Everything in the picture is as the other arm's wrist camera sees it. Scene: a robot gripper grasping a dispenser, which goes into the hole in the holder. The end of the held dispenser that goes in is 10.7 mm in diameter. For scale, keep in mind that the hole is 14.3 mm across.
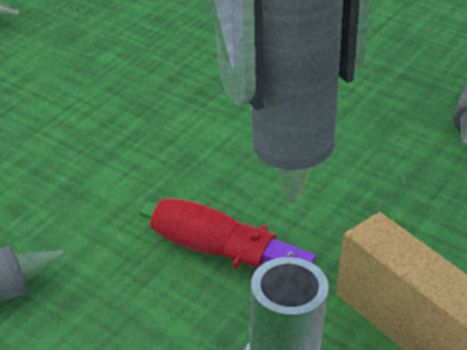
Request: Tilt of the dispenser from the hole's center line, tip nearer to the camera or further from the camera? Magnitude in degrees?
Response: 2° further

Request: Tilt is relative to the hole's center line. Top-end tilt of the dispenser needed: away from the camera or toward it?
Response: The top end needs tilting 2° away from the camera.

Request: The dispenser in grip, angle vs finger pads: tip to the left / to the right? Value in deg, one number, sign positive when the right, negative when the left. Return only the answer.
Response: 4

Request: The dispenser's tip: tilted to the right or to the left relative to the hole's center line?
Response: right

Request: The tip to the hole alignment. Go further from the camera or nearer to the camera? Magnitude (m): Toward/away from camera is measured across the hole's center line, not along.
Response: 0.0059 m nearer

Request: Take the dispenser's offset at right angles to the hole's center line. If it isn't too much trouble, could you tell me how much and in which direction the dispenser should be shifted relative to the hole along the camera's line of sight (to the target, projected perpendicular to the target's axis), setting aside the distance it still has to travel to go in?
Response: 5.9 mm toward the camera

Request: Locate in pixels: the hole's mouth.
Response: (289, 284)

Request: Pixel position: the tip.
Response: (293, 201)

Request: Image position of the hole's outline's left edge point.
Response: (260, 282)

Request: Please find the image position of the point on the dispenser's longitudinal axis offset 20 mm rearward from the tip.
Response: (293, 133)

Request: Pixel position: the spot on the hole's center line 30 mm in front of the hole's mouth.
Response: (297, 192)

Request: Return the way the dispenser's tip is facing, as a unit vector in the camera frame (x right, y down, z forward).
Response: [0.09, 0.66, 0.75]

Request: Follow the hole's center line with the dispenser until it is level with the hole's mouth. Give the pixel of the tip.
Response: (288, 266)
